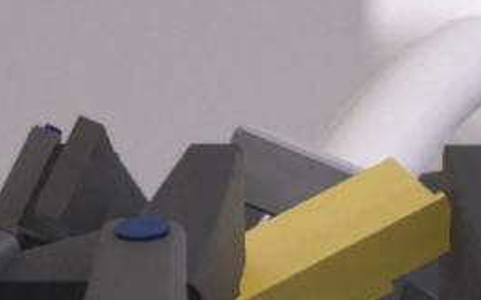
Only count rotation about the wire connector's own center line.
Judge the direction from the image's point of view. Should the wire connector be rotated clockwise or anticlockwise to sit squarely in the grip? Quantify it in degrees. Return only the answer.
Clockwise, 26.7°

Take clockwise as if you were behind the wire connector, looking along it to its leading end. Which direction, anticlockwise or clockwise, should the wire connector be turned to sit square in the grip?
Clockwise

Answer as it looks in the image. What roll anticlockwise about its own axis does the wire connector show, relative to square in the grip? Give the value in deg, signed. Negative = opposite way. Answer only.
26.7
